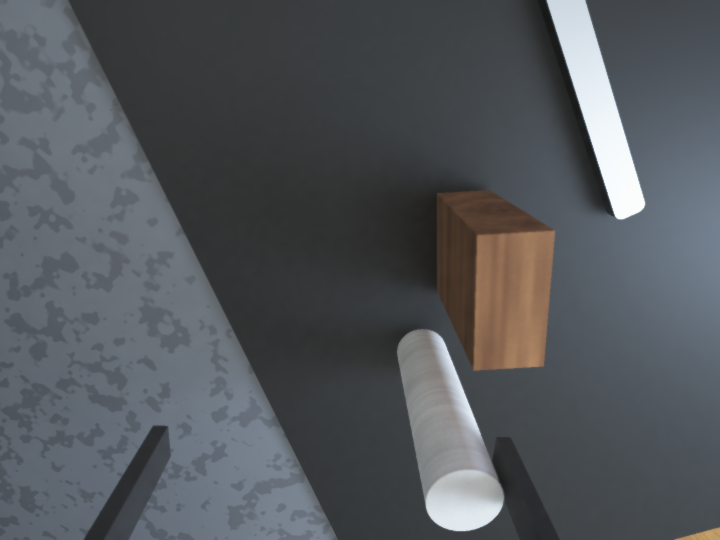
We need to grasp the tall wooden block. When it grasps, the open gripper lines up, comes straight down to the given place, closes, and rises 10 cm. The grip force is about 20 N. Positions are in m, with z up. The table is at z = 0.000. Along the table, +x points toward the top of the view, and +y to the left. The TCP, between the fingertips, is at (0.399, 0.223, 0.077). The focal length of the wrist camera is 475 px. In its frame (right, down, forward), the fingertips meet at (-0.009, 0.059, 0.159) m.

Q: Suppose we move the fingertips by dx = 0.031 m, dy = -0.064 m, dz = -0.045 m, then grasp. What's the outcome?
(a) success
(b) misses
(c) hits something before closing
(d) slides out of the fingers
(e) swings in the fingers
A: a
